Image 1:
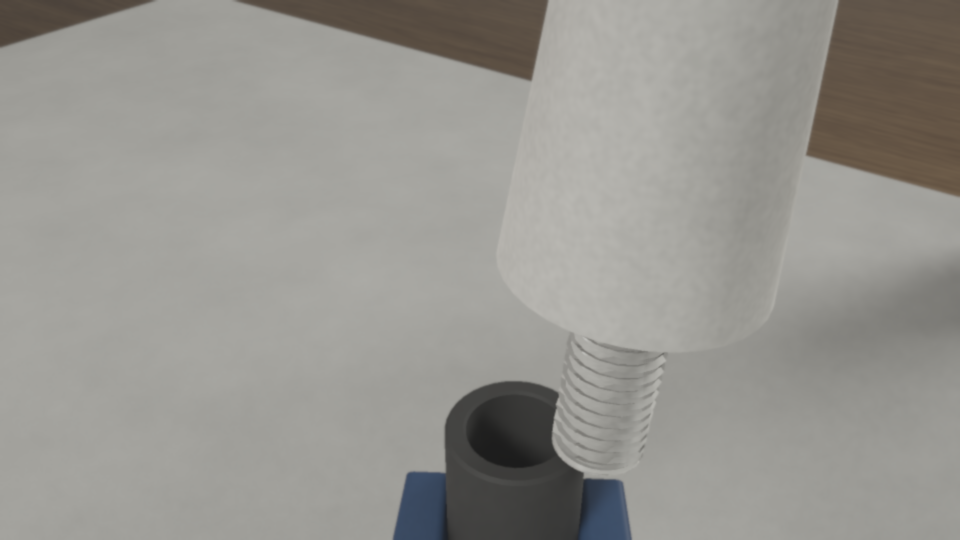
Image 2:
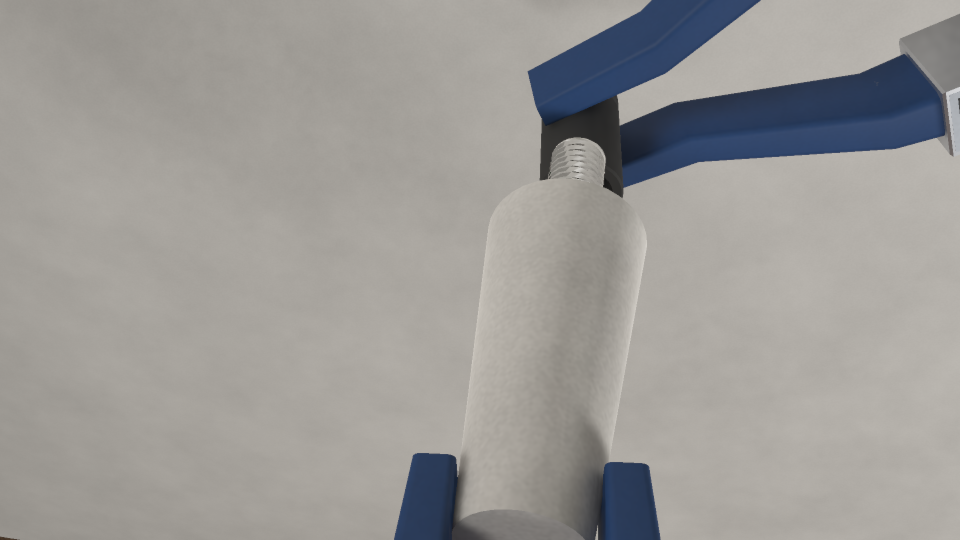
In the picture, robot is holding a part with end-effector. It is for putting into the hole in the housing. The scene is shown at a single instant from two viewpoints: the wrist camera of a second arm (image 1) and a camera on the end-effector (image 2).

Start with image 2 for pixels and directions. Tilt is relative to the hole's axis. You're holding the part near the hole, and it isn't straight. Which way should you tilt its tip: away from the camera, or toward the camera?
toward
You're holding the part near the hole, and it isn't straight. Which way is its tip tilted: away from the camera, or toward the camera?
away
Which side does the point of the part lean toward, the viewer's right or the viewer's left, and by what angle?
The viewer's right, 5°
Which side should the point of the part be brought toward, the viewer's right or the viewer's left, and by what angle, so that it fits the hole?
The viewer's left, 5°
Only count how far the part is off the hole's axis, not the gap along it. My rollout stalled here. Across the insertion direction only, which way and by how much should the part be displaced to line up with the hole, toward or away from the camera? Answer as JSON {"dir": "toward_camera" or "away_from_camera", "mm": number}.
{"dir": "away_from_camera", "mm": 9.1}
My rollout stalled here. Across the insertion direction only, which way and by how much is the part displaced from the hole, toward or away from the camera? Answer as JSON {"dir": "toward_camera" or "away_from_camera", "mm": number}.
{"dir": "toward_camera", "mm": 9.1}
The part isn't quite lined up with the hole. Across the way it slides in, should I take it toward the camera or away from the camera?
away
